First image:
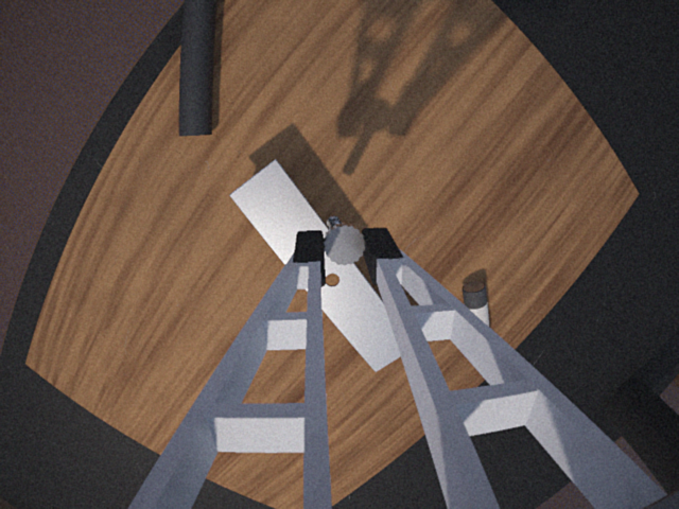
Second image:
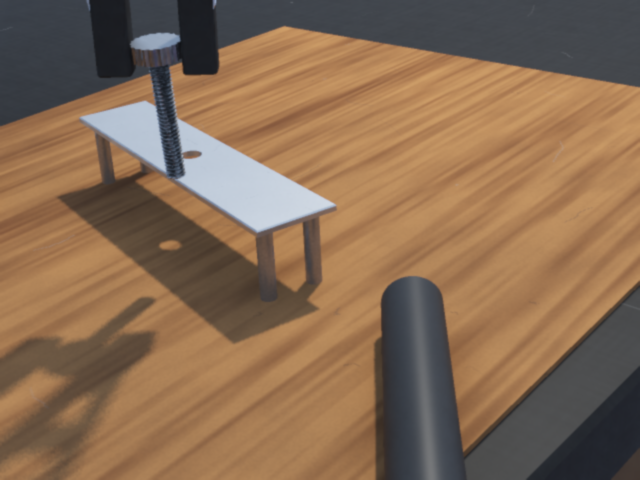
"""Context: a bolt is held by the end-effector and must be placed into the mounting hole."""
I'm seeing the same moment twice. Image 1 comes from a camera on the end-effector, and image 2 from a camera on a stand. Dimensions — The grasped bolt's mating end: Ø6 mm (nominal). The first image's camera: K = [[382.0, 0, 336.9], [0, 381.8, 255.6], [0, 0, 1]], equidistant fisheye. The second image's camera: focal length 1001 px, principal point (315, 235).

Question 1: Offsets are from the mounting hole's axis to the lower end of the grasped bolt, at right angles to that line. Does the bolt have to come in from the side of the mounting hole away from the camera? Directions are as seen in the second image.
No
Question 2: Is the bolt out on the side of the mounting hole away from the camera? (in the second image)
No
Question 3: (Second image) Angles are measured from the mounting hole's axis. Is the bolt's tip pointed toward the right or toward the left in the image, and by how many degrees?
Toward the right, 2°
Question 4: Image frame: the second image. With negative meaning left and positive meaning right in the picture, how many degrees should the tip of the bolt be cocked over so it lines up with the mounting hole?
-2°
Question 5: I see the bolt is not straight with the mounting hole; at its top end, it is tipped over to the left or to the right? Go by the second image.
It is tipped to the left.
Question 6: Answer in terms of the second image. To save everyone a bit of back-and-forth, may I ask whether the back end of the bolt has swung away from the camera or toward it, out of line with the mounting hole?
Toward
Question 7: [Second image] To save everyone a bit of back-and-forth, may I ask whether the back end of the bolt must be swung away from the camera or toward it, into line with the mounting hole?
Away
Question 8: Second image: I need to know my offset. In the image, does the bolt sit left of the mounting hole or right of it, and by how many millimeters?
Left of it, 5.2 mm
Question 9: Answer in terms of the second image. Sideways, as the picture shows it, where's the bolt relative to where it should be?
Too far left
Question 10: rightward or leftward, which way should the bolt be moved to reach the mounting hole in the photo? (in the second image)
rightward
